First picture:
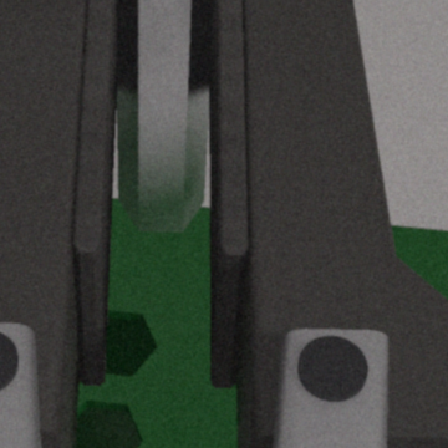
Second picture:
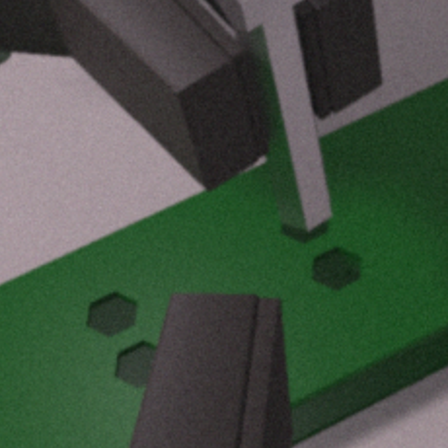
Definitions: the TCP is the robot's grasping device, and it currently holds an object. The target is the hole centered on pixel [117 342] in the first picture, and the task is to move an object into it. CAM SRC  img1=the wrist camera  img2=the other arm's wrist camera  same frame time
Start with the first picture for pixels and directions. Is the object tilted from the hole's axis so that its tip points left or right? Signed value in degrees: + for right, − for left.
-2.3
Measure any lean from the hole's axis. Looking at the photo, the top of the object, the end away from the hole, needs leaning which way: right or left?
left
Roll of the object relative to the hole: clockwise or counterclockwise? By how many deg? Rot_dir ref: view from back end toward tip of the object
Counterclockwise, 6.9 degrees
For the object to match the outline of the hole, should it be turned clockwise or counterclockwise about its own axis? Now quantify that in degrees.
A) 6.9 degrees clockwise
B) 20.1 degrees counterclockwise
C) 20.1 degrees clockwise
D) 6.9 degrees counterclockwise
A
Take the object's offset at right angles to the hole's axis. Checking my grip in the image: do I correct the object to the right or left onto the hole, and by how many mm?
Left, 6 mm
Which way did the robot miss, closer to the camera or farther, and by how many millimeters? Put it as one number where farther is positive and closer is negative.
+2 mm
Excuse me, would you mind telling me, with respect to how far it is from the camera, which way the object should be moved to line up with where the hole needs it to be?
Nearer the camera
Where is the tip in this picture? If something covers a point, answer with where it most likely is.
(161, 203)
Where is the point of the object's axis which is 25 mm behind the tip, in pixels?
(164, 42)
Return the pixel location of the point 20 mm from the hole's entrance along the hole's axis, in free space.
(107, 242)
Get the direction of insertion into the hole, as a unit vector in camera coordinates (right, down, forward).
[0.03, 0.66, 0.75]
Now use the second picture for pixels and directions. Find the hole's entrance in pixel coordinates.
(336, 268)
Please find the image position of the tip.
(305, 209)
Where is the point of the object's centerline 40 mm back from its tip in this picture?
(264, 17)
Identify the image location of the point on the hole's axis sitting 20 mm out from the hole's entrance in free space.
(325, 190)
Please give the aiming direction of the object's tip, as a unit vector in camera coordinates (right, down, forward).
[0.06, 0.50, 0.86]
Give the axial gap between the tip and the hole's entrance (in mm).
23 mm
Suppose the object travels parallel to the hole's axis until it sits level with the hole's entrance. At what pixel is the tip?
(320, 297)
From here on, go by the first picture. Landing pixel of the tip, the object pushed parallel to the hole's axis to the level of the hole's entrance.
(166, 318)
